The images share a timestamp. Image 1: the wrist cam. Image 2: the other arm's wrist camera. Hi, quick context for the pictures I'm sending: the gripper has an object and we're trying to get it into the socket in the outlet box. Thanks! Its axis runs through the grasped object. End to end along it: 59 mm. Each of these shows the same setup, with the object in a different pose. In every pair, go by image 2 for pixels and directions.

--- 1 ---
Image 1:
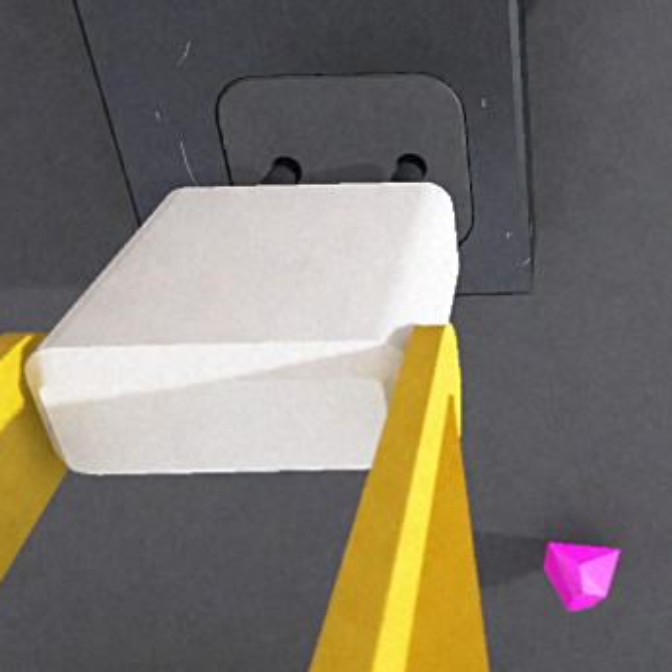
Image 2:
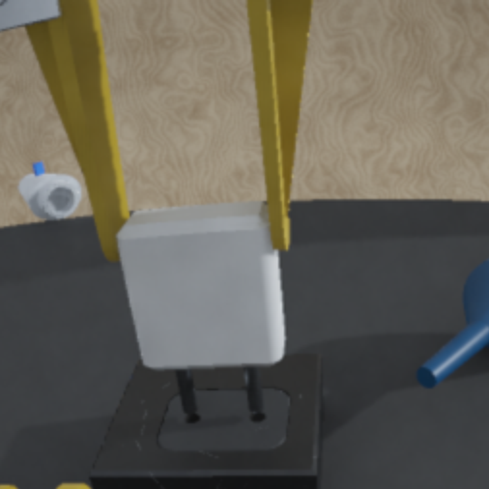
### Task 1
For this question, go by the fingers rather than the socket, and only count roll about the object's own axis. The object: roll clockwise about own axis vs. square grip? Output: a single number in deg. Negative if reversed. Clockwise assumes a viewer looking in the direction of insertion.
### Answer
0
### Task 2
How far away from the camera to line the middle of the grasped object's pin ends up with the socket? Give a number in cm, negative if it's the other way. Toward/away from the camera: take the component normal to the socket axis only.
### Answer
0.00
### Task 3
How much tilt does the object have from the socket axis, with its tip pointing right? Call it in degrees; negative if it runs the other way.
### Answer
0
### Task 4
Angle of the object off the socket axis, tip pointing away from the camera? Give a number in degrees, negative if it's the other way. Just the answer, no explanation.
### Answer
0
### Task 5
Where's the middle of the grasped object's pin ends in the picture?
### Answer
(223, 410)

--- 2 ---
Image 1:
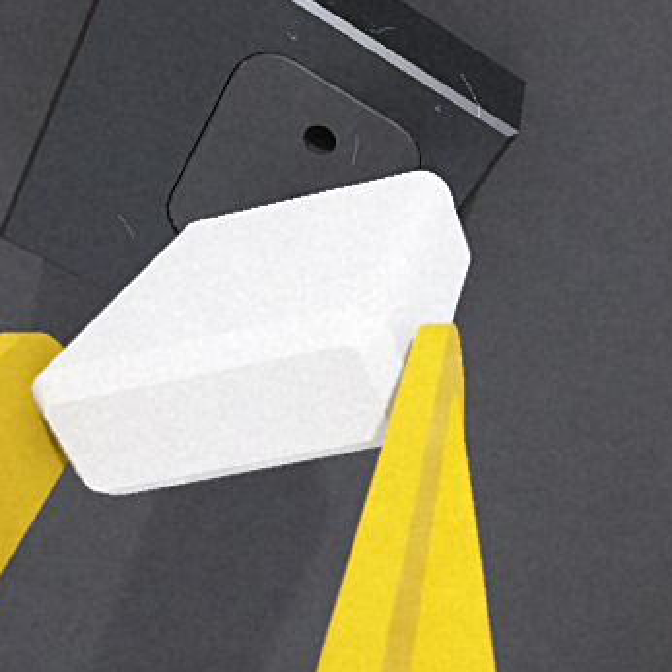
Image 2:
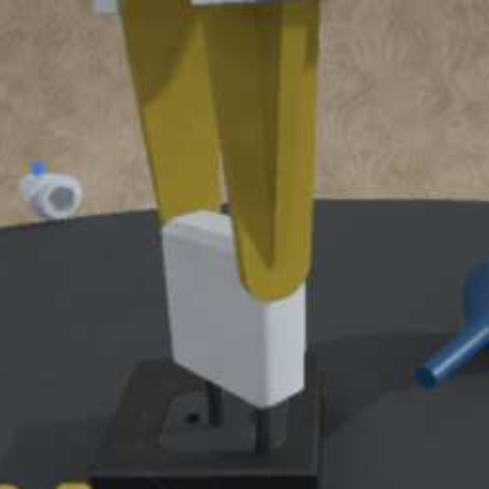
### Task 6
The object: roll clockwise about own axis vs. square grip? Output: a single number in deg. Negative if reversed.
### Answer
-13
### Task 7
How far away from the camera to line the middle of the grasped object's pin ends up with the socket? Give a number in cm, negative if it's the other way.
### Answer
1.01
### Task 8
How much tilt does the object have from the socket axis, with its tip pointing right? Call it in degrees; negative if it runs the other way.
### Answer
-4
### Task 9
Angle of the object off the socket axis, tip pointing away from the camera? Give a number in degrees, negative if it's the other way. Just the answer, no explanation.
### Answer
-3
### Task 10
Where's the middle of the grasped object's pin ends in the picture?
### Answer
(239, 436)

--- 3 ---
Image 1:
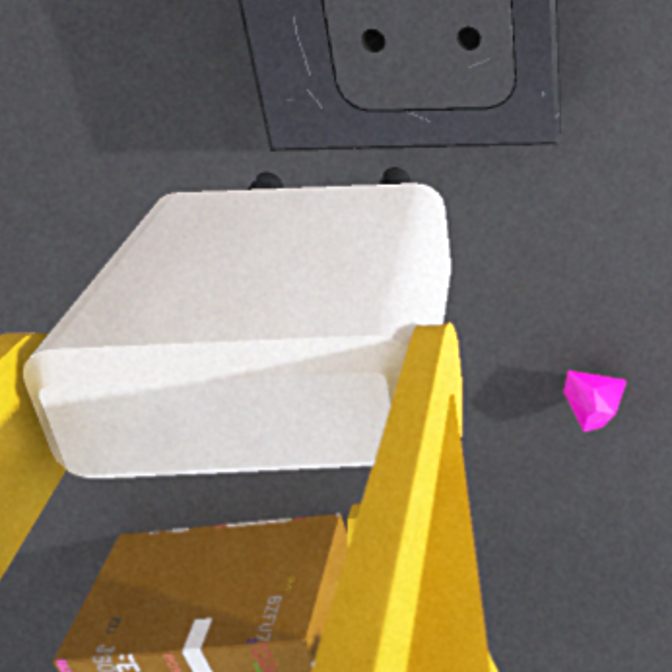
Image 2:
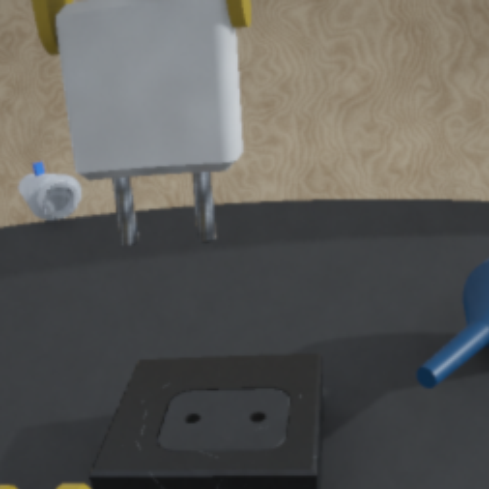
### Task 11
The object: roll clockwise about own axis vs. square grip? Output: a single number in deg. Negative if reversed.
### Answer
0
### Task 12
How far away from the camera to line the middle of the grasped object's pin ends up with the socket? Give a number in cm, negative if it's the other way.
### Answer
0.20
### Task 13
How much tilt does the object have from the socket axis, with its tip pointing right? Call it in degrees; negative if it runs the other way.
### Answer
-3
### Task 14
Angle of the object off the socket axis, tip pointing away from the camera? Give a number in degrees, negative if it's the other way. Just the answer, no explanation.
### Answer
-2
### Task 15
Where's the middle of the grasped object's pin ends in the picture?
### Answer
(168, 241)
